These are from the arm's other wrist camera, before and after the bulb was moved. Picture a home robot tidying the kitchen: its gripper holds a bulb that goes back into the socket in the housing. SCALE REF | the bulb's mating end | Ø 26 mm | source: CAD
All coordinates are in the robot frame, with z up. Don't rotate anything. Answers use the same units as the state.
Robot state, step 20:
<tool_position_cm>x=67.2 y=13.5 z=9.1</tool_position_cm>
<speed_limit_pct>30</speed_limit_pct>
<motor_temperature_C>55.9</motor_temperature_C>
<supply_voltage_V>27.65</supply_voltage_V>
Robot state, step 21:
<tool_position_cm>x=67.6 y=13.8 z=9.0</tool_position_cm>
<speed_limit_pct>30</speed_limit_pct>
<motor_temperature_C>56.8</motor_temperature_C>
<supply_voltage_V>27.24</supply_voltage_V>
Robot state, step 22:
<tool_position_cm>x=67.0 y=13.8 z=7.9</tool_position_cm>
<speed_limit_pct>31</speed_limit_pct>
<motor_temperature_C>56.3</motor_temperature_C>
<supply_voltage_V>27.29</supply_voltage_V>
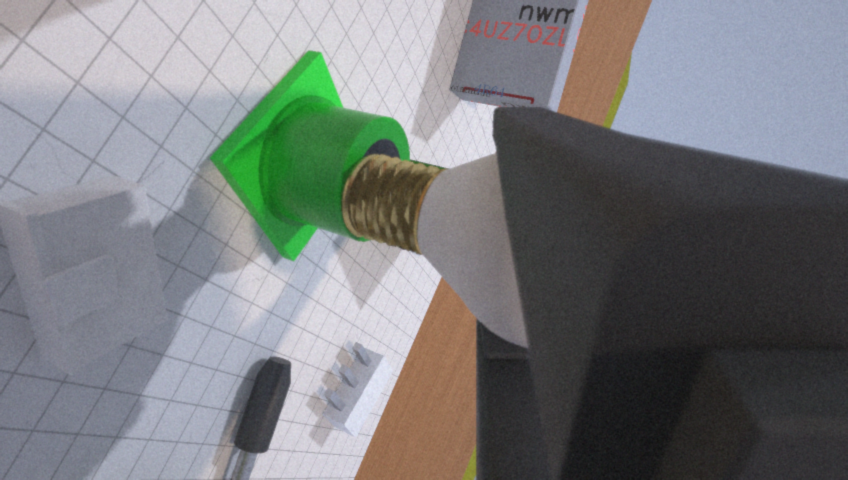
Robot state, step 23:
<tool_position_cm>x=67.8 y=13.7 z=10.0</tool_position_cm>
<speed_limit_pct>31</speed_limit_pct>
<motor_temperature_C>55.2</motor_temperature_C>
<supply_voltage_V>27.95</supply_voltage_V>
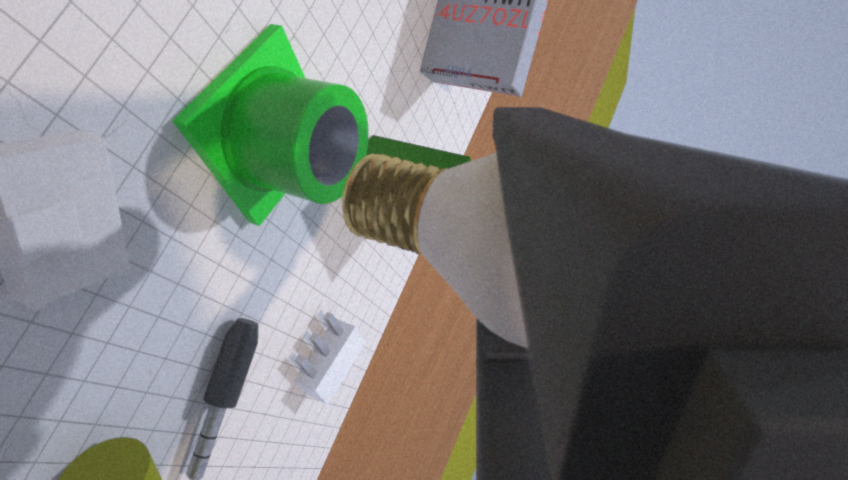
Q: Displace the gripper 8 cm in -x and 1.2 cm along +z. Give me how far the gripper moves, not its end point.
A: x=-8.0 y=0.0 z=1.2
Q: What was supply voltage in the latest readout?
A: 27.95 V
